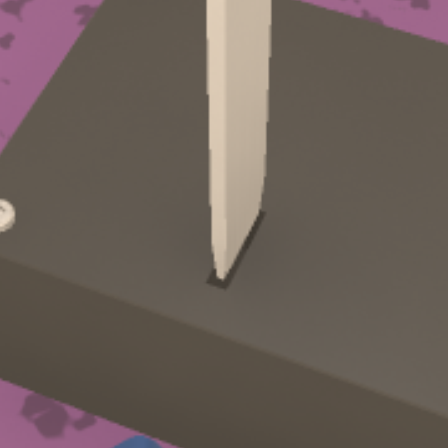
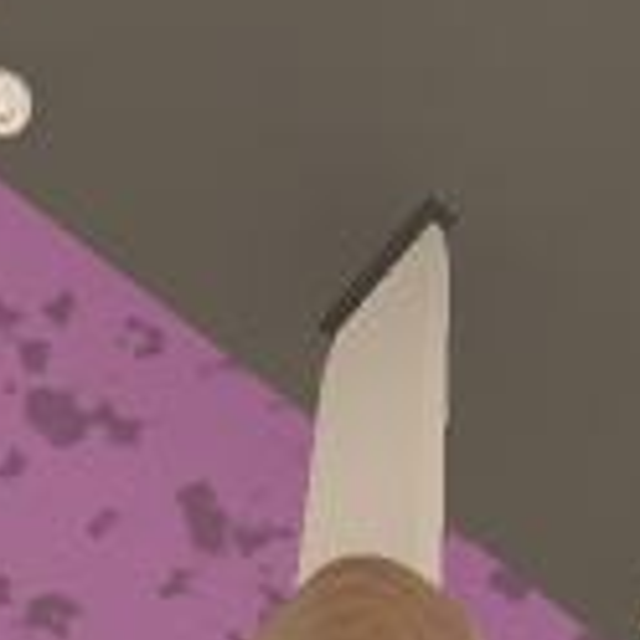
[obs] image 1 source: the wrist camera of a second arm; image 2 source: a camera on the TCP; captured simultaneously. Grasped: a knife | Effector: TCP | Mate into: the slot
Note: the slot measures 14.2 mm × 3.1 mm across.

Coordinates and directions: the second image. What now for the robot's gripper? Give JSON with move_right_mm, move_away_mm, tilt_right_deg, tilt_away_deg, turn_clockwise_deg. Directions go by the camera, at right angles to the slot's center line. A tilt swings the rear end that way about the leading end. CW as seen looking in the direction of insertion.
{"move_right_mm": -0.2, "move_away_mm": -0.4, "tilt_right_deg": 0, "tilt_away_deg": 0, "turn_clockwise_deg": 0}
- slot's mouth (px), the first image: (236, 247)
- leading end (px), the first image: (238, 244)
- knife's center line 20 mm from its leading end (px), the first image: (239, 145)
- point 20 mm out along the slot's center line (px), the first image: (237, 148)
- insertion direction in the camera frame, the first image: [0.01, 0.49, 0.87]
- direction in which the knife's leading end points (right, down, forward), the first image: [0.01, 0.49, 0.87]
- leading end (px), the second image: (388, 282)
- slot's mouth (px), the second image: (386, 273)
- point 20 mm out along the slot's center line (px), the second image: (378, 375)
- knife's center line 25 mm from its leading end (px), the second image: (377, 413)
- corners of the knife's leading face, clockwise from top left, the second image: (432, 221), (442, 229), (345, 341), (335, 334)
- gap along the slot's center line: 1.0 mm
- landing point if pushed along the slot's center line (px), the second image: (388, 277)
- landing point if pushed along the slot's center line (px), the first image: (238, 248)
